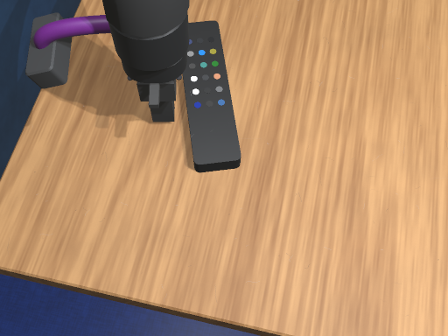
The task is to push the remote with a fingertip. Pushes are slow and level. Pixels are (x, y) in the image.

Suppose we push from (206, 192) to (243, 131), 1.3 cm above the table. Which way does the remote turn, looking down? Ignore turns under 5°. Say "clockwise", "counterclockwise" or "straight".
counterclockwise
